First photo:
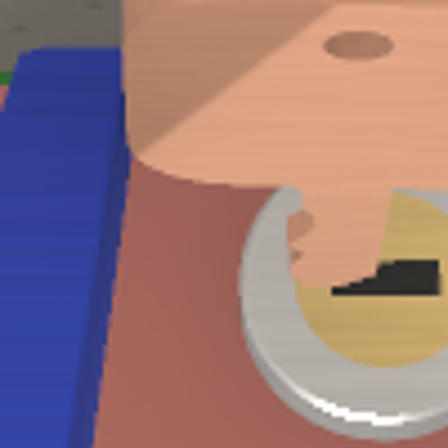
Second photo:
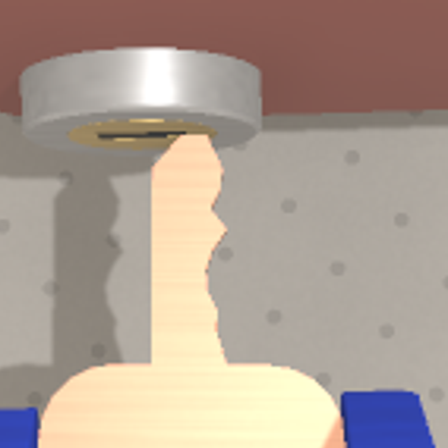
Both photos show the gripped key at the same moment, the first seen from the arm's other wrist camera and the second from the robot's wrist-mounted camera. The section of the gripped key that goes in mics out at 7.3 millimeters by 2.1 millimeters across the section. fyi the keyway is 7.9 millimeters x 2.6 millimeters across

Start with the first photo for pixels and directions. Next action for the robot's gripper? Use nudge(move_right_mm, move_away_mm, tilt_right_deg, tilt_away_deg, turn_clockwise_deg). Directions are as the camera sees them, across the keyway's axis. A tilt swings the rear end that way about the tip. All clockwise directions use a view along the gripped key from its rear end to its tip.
nudge(4.6, 0.2, -2, -2, -2)
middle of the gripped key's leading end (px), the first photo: (322,273)
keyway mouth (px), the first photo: (386,278)
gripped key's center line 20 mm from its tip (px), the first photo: (337,168)
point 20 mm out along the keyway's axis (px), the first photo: (399,182)
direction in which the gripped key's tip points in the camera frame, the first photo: [-0.08, 0.44, 0.89]
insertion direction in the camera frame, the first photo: [-0.05, 0.41, 0.91]
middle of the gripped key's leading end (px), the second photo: (194,136)
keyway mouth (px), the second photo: (142,134)
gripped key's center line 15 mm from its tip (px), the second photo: (193,303)
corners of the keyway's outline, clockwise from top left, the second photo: (96,133), (185,130), (187,136), (99,139)
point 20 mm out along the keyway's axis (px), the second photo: (146,357)
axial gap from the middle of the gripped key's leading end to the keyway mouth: 0 mm
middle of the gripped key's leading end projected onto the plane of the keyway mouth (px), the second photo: (194,134)
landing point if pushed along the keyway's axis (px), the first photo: (322,274)
